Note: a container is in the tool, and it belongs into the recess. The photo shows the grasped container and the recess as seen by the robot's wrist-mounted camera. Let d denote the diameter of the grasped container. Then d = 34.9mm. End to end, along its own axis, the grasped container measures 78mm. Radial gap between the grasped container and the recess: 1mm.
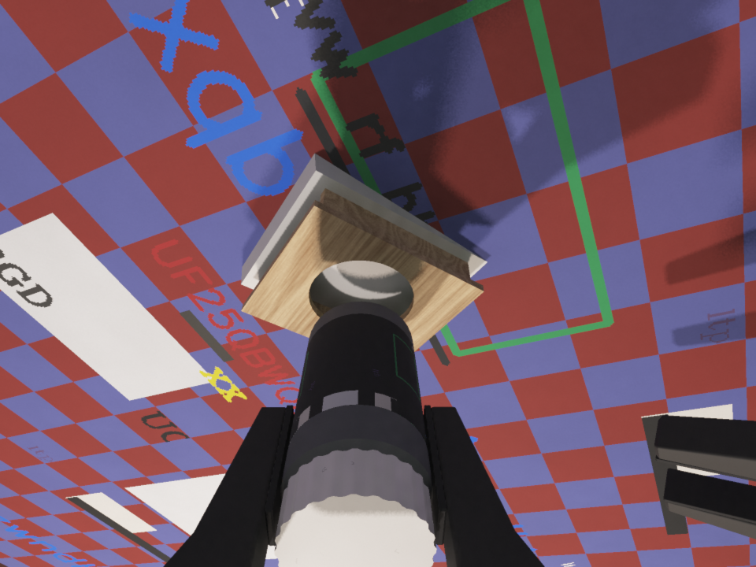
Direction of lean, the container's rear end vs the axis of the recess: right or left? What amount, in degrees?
0.6° right
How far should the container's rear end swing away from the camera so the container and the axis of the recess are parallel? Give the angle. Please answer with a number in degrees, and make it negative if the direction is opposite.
+18.8
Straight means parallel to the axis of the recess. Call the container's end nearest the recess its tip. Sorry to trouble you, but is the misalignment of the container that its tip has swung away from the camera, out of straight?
Yes
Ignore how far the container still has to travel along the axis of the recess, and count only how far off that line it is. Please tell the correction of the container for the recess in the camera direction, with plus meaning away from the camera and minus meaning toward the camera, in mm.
-5.2 mm
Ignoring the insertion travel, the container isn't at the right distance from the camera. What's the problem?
It's too far from the camera.
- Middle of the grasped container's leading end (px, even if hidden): (360,344)
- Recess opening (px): (361,299)
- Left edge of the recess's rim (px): (308,296)
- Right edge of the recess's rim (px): (413,301)
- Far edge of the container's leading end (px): (359,381)
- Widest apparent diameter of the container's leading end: 91 px
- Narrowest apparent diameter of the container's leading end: 77 px
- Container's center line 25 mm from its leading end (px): (359,390)
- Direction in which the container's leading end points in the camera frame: [-0.02, -0.45, 0.89]
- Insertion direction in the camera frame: [0.01, -0.71, 0.70]
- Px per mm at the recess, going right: 2.9
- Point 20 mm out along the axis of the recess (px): (359,344)
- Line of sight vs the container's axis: 33.1°
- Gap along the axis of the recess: 15.8 mm
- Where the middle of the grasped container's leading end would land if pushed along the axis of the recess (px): (362,309)
